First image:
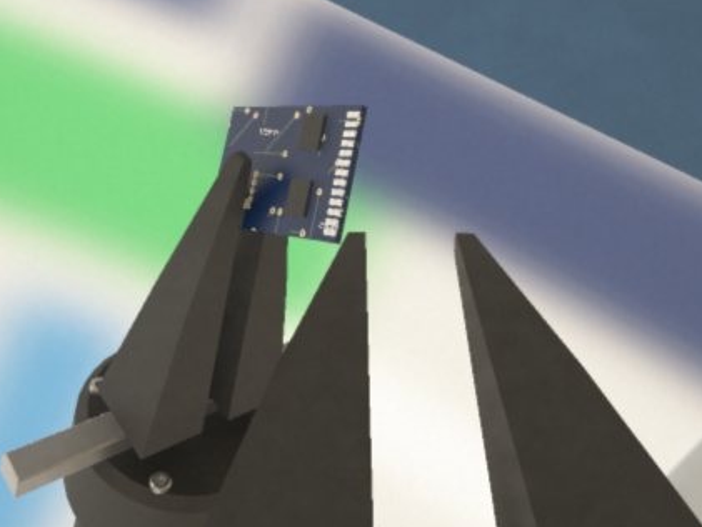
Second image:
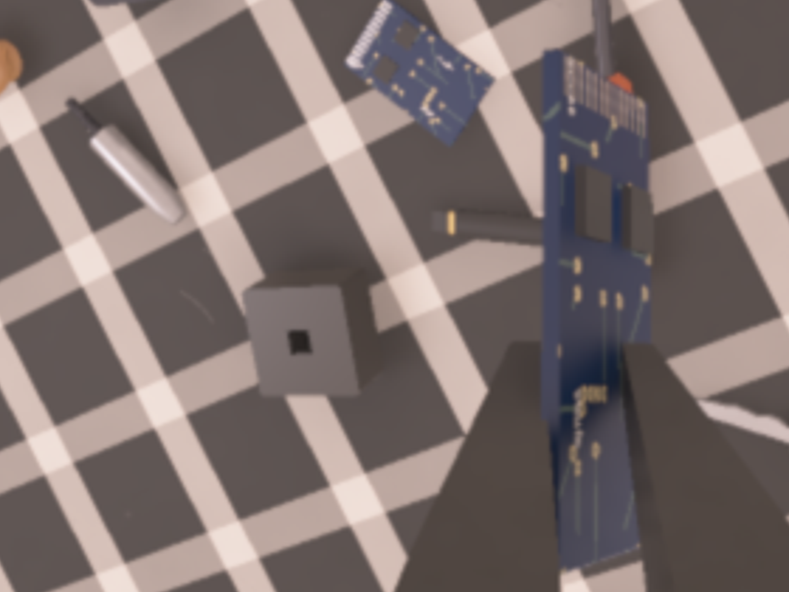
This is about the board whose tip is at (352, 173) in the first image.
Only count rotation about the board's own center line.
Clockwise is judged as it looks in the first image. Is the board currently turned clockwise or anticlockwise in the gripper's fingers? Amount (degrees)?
23 degrees clockwise
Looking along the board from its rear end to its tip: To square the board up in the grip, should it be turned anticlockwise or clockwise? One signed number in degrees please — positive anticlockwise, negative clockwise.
-23
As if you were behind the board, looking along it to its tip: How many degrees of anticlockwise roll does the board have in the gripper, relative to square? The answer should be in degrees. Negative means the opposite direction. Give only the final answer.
23
